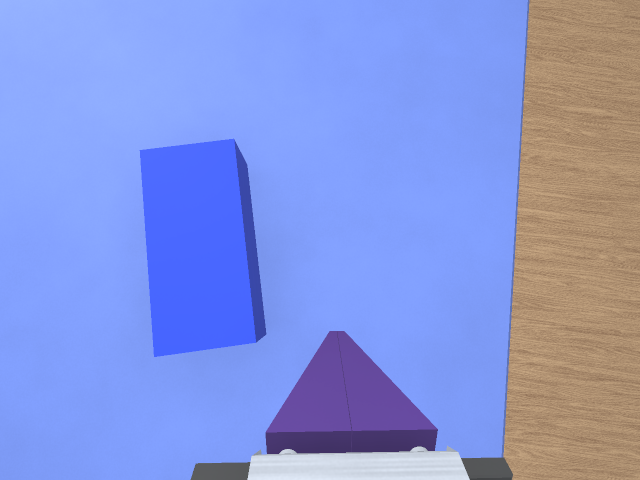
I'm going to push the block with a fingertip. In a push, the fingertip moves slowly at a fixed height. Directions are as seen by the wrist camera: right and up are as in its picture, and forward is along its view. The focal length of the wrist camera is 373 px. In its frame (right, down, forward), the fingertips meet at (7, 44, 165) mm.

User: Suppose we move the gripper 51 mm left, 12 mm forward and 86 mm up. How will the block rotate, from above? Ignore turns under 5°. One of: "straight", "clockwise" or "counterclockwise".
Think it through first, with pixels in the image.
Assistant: The push goes from (336, 339) to (228, 153).
In the image, it goes mostly up.
The center of mass is at (207, 247).
The push's line passes right of the center of mass.
Pushing up, right of the center of mass, turns it counterclockwise.
Answer: counterclockwise

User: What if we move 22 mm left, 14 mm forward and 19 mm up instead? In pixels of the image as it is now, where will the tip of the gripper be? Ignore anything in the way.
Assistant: (290, 292)
